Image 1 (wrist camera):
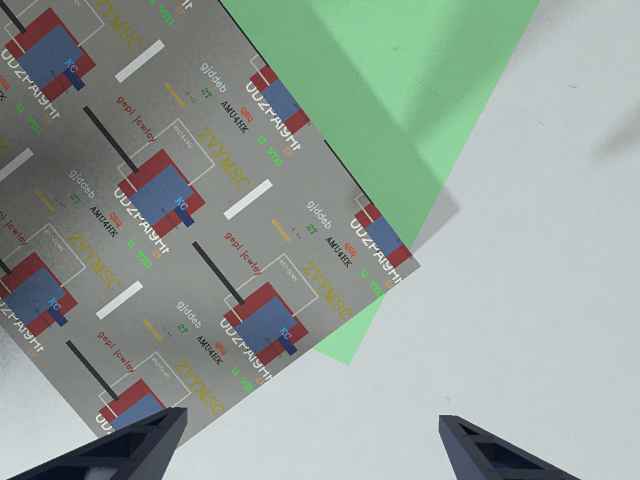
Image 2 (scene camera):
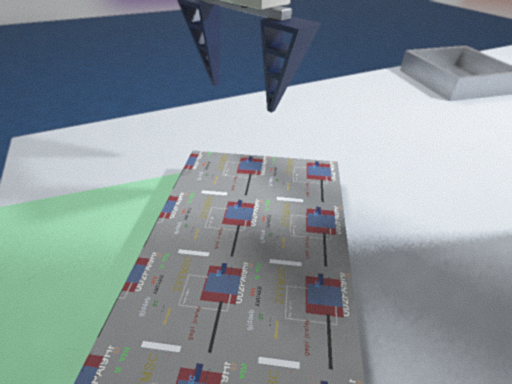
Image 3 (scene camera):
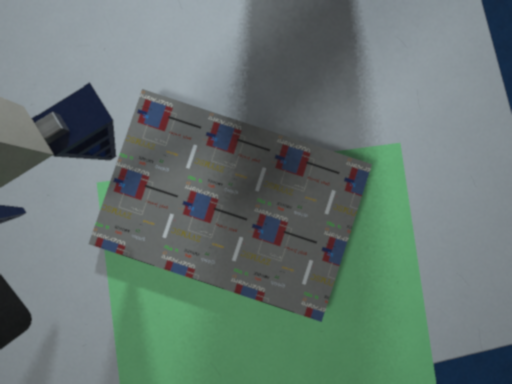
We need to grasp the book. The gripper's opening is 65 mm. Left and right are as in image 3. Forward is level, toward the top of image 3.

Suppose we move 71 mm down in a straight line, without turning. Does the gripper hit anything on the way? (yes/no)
yes
